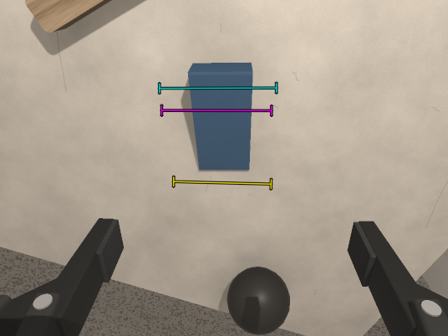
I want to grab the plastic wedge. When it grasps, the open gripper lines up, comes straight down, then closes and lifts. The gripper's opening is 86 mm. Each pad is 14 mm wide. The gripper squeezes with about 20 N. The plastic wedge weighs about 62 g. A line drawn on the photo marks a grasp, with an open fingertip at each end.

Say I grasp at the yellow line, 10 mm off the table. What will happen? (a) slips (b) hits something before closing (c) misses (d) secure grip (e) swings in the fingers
c
